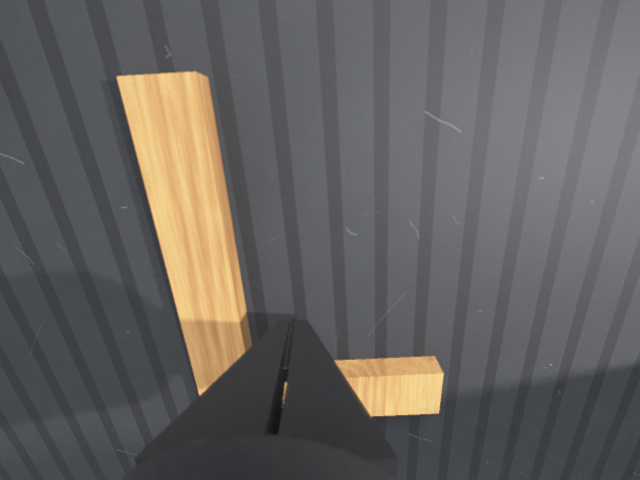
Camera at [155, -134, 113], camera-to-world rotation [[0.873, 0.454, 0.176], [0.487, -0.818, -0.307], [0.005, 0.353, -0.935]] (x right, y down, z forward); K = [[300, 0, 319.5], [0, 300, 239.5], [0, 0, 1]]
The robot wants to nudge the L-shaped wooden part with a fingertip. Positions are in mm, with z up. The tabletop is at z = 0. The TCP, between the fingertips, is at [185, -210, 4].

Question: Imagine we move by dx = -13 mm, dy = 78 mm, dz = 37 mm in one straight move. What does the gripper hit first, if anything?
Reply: Nothing
